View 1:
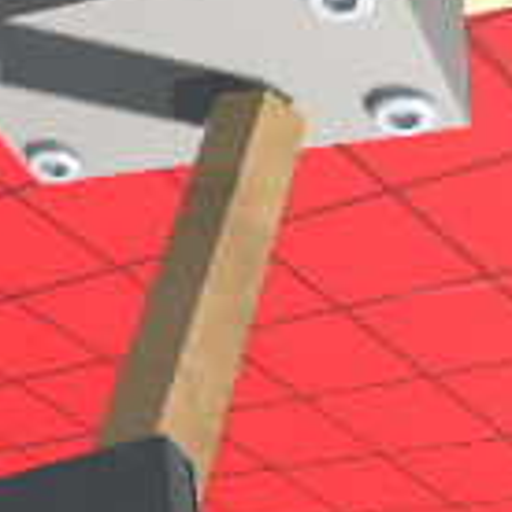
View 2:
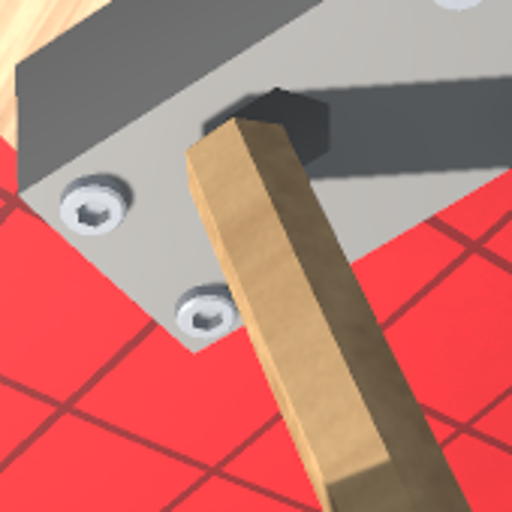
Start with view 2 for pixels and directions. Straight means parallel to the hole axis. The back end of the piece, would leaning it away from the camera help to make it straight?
No

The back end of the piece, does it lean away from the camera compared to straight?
Yes

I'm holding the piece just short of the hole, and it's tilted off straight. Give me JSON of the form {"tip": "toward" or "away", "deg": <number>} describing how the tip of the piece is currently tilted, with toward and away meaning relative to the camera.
{"tip": "toward", "deg": 10}

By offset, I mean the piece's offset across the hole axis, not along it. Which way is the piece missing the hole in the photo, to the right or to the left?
It's missing it to the left.

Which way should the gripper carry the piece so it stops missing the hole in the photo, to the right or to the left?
It should carry it to the right.

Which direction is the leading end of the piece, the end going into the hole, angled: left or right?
left

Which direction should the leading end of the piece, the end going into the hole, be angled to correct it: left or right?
right

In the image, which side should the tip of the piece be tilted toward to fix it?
Right
